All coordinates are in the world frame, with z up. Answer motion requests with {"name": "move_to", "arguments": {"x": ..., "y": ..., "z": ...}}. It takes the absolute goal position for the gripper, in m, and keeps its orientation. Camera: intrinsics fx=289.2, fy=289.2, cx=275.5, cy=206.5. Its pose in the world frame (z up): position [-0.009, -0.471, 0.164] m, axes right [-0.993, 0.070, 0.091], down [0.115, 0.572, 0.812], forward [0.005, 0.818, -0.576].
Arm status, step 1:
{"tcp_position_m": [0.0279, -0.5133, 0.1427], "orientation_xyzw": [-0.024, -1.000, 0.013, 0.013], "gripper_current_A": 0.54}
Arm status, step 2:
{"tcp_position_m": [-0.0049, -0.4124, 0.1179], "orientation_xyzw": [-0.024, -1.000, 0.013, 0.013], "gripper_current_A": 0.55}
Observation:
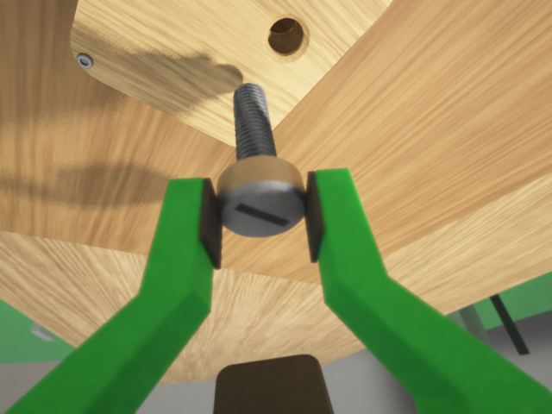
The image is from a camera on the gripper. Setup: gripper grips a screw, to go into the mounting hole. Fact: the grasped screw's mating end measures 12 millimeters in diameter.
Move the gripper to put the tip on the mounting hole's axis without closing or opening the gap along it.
{"name": "move_to", "arguments": {"x": -0.0200, "y": -0.4241, "z": 0.1179}}
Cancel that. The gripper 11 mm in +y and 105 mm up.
{"name": "move_to", "arguments": {"x": -0.0049, "y": -0.4014, "z": 0.2229}}
